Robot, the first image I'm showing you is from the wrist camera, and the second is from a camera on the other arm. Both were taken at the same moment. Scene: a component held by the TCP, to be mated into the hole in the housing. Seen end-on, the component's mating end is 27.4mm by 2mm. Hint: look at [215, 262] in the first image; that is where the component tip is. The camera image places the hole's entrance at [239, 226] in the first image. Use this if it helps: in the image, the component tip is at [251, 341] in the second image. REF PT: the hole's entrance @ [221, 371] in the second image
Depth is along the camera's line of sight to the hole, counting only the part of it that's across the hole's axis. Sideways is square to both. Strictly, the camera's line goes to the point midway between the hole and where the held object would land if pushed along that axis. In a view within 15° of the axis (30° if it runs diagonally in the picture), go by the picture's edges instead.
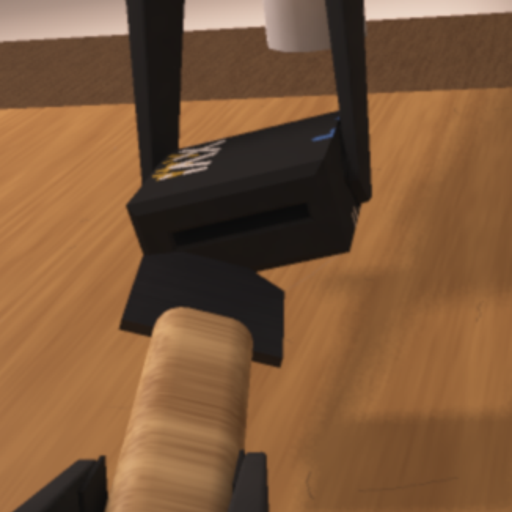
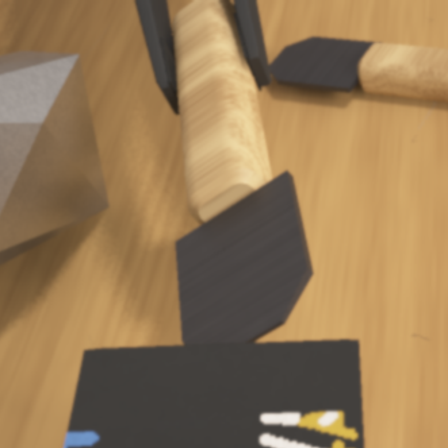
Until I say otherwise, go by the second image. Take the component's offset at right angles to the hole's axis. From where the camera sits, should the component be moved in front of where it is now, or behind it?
in front
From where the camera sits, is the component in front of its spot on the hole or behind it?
behind
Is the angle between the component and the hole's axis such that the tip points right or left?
Right
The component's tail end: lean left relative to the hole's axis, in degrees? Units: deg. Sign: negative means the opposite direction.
8
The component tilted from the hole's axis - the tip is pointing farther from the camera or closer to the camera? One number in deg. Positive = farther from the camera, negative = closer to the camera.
-3
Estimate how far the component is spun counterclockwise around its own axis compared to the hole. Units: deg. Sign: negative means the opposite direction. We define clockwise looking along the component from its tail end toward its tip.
-31
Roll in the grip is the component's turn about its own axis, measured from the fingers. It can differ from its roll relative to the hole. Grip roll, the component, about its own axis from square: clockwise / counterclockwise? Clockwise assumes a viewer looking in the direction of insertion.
Clockwise
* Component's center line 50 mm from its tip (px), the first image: [194, 384]
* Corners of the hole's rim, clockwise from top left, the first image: [171, 234], [305, 203], [309, 218], [175, 248]
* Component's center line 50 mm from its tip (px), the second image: [227, 166]
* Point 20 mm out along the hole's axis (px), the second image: [227, 283]
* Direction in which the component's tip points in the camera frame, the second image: [0.17, 0.71, -0.68]
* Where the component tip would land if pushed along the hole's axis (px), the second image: [248, 382]
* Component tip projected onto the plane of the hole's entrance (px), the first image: [224, 244]
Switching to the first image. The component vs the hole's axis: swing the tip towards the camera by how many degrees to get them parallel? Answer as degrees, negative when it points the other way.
4
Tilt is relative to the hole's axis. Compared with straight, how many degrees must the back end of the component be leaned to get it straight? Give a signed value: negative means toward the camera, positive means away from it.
+4°
